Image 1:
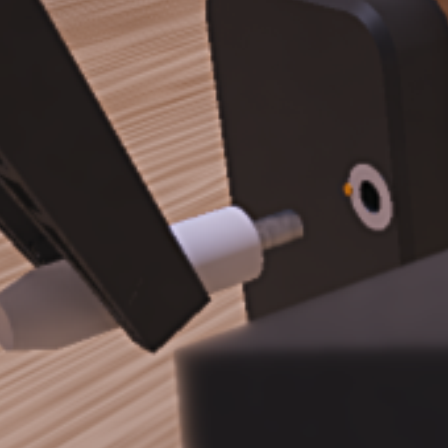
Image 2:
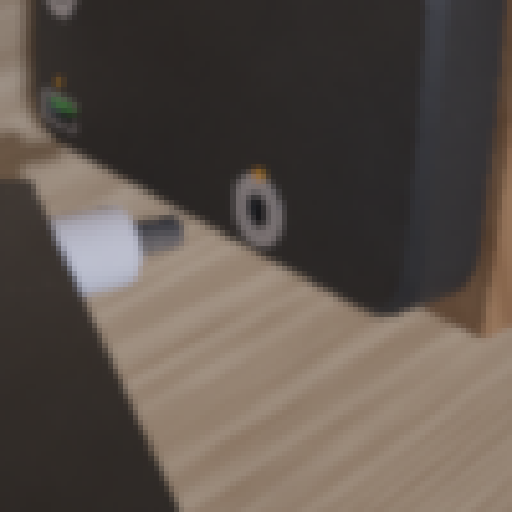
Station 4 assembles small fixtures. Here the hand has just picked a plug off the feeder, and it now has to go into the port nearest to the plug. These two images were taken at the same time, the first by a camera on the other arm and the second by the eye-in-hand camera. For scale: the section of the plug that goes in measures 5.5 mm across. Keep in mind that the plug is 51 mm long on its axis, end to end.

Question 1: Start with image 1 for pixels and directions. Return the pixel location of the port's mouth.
(370, 197)
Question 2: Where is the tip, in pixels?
(297, 223)
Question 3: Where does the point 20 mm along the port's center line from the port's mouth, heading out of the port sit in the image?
(273, 230)
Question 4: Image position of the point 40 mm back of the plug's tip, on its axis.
(72, 300)
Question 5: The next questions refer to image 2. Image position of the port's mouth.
(257, 210)
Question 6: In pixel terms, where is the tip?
(178, 229)
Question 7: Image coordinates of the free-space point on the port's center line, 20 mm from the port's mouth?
(153, 235)
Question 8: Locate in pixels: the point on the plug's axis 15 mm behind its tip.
(94, 249)
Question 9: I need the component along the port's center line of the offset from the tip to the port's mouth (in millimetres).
15.3 mm
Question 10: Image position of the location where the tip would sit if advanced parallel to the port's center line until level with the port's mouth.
(256, 210)
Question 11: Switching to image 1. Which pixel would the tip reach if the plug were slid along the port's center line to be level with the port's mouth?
(370, 198)
